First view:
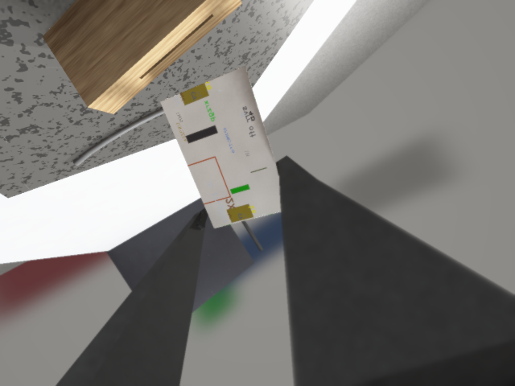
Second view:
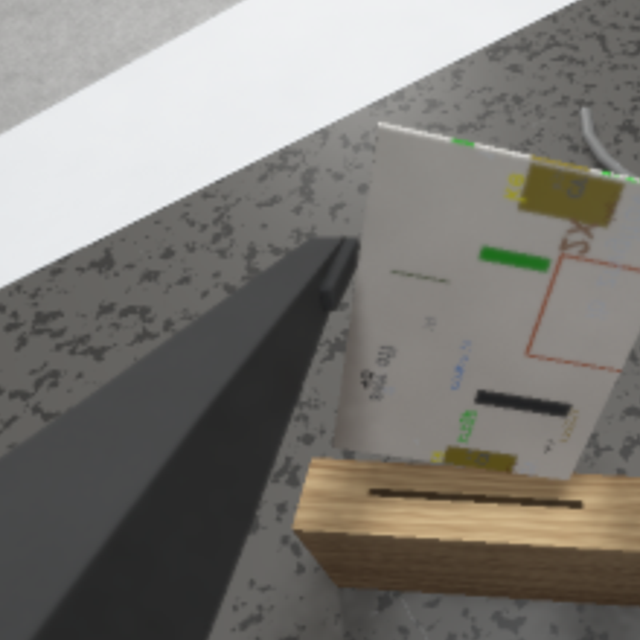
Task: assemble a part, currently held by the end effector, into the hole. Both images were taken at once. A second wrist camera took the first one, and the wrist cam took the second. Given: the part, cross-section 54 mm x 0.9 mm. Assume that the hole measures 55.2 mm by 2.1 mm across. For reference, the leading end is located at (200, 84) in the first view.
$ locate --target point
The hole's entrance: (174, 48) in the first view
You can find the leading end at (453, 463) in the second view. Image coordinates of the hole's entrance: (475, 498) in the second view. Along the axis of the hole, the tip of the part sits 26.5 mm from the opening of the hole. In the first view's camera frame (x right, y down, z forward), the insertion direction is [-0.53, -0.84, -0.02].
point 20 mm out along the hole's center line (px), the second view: (466, 465)

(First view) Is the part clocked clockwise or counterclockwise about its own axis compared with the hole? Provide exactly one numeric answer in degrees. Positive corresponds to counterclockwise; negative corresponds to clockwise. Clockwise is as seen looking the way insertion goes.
4

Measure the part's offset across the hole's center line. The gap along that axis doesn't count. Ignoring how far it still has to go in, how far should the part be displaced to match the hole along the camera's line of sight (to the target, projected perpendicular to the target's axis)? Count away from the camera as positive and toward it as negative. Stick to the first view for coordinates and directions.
+2.7 mm

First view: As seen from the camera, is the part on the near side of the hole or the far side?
near

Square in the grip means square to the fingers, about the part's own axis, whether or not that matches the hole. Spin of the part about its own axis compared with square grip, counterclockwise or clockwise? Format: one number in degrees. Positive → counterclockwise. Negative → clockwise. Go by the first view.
1

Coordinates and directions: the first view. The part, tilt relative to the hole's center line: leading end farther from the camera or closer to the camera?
closer

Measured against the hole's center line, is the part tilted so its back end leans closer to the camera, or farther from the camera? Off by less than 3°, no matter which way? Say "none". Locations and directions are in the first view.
farther
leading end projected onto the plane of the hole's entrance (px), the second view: (466, 507)
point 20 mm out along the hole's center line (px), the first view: (193, 78)
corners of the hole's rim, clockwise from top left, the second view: (370, 488), (582, 501), (581, 509), (368, 496)
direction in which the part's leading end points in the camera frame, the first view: [-0.32, -0.91, -0.27]
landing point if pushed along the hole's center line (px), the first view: (175, 44)
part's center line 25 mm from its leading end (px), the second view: (474, 395)
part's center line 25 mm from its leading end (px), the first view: (216, 128)

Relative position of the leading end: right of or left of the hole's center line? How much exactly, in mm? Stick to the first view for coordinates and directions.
1.3 mm right

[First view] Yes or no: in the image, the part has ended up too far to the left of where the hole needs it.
No

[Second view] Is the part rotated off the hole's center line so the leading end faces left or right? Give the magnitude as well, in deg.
19° left

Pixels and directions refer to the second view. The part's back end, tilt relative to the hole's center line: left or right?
right
